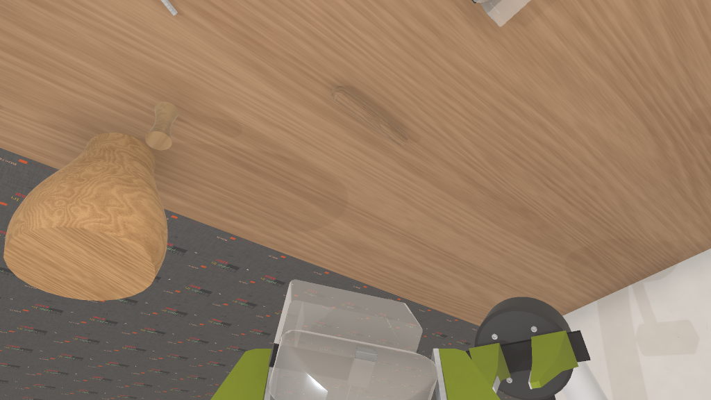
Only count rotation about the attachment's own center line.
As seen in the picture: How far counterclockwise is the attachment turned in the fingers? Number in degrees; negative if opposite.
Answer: -15

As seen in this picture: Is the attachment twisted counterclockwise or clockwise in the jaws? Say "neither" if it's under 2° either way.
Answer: Clockwise
